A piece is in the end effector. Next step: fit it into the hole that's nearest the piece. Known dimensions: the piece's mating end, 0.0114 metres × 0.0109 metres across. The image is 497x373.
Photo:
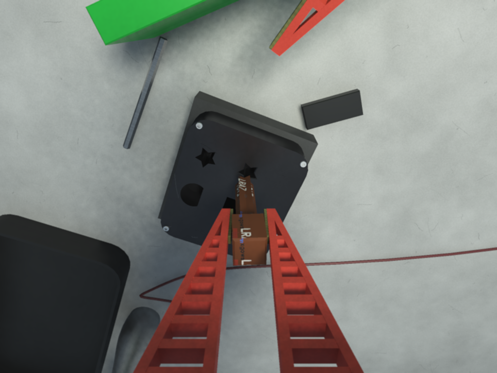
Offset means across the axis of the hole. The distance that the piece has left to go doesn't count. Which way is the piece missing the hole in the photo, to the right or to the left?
It's missing it to the left.
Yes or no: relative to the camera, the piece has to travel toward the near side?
Yes
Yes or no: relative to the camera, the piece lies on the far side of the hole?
Yes
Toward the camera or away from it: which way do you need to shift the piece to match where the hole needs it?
Toward
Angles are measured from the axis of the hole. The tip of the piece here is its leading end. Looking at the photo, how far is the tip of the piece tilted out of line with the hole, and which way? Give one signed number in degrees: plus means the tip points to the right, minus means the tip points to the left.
-4°
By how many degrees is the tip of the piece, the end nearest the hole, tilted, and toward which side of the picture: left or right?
4° to the left
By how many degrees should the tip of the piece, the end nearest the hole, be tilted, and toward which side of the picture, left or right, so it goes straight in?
4° to the right
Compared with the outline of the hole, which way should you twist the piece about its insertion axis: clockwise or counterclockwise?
Twist it clockwise.
